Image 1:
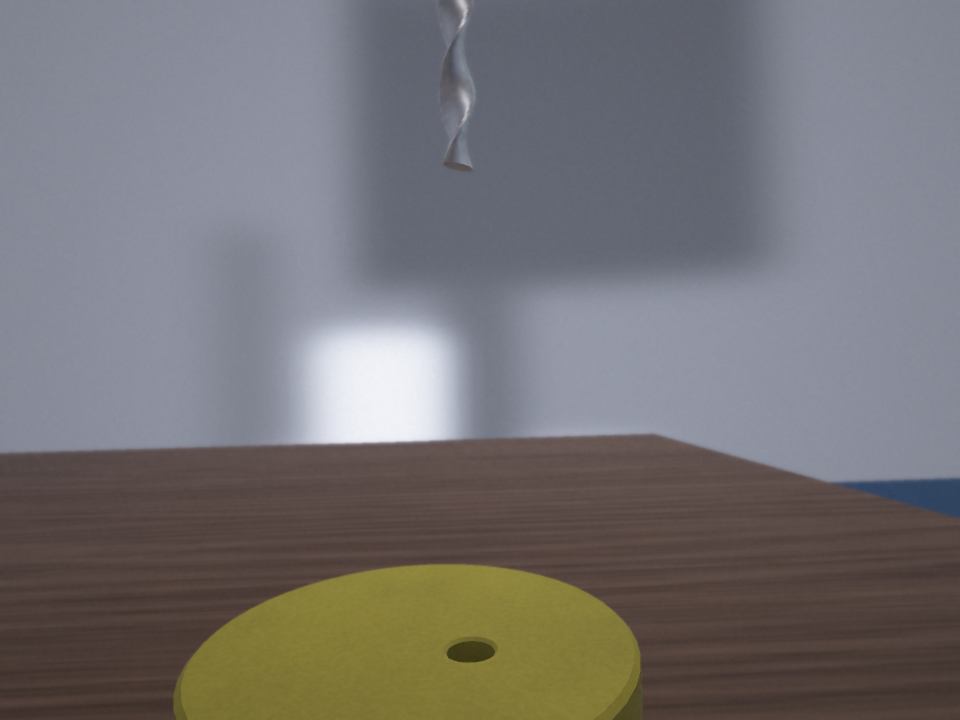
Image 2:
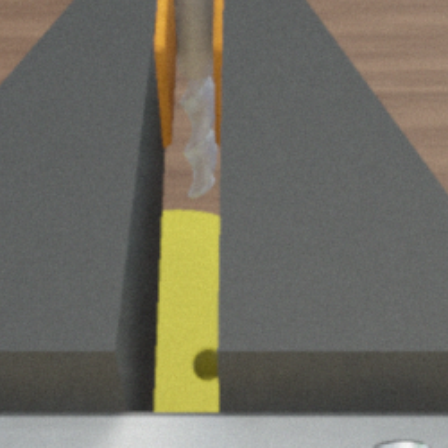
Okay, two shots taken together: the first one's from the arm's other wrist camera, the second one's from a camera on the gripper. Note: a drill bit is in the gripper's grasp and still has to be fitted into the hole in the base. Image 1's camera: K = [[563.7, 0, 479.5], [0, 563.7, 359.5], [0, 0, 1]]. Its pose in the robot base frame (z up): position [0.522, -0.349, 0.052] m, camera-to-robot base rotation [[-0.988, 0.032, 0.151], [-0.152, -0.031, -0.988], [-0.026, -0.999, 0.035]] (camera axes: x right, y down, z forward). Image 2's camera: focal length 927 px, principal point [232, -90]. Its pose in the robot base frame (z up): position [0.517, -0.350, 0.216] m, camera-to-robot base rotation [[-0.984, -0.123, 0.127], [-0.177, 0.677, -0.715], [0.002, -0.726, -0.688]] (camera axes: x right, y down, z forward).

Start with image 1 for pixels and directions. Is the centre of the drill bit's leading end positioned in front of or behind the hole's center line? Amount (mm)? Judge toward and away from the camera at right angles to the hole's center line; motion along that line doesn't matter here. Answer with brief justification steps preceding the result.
Image 1: lower end at [458, 166], hole at [470, 648]
Image 2: lower end at [201, 187], hole at [207, 364]
Let g be the gap along the axis, d the offset away from image 1's camera, and s the offset to the right in image 1
s ≈ 0.0 mm
In image 1 it looks 59.4 mm out along the axis: 0.91 g + 0.42 d = 59.4
In image 2 it looks 25.5 mm out along the axis: 0.35 g + 0.93 d - 0.06 s = 25.5
Solving: g = 63.7 mm, d = 3.5 mm
So: 3.5 mm behind
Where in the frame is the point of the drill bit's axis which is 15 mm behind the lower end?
[456, 60]
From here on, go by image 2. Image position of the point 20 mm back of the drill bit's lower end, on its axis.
[198, 116]
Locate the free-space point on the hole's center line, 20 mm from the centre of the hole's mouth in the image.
[206, 323]
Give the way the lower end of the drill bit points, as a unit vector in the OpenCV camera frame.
[-0.01, 0.72, 0.69]
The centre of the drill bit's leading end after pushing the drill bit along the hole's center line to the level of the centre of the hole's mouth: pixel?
[208, 347]
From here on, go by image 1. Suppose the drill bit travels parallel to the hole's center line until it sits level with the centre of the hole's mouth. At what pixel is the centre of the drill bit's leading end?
[470, 637]
